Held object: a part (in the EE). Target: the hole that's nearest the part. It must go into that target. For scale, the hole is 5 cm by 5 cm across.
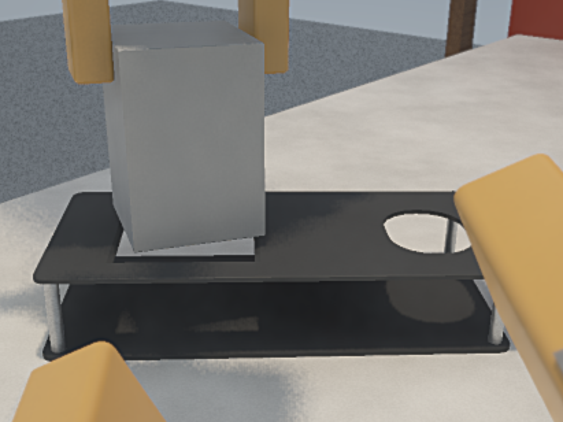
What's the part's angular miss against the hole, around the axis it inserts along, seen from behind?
16 degrees counterclockwise

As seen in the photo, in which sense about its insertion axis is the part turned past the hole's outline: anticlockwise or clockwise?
anticlockwise

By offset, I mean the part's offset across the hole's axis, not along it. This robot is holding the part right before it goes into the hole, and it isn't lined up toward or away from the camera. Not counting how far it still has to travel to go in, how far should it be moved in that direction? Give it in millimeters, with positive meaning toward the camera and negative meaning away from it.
+2.1 mm
